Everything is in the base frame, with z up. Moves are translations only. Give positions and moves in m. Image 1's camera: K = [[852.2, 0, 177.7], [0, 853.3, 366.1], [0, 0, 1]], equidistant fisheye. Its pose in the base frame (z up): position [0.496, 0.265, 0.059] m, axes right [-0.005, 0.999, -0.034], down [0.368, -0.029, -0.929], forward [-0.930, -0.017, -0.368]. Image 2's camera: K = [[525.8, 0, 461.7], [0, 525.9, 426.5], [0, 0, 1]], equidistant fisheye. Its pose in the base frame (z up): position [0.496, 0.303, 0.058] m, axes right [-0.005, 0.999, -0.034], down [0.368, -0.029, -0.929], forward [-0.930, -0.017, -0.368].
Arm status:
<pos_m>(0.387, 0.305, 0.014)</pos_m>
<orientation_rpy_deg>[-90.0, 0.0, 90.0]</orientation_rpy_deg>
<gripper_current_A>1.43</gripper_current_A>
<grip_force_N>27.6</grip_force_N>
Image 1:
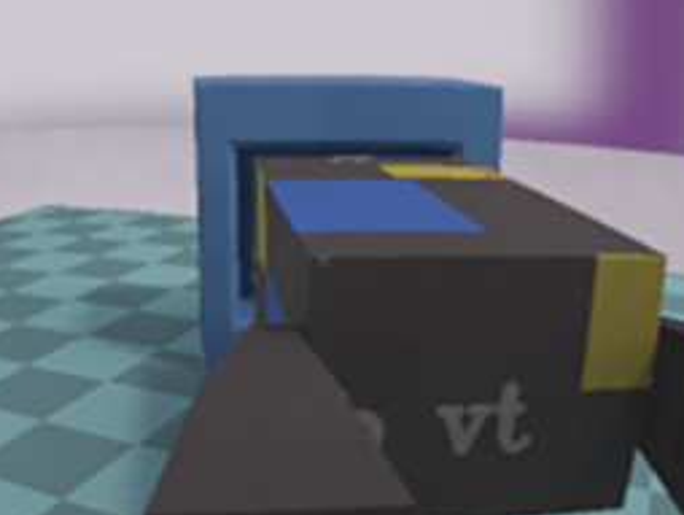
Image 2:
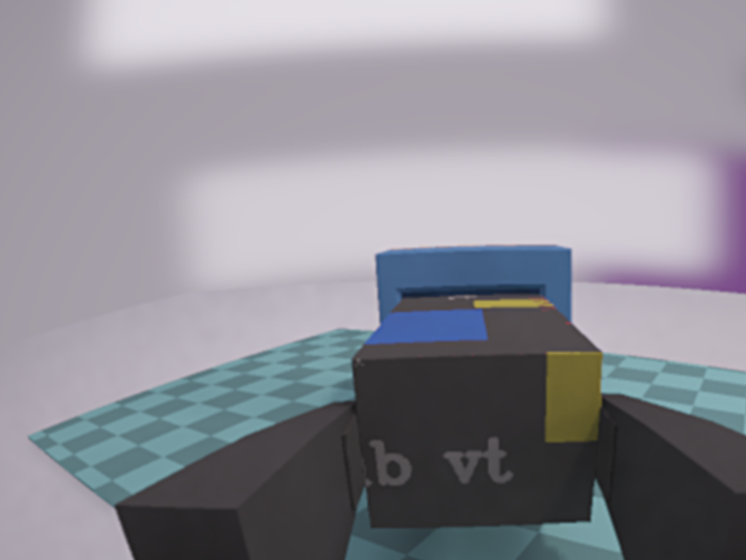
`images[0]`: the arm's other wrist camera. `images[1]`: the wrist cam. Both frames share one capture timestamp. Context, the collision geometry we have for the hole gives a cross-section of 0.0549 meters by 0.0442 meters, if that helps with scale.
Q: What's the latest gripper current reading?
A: 1.43 A
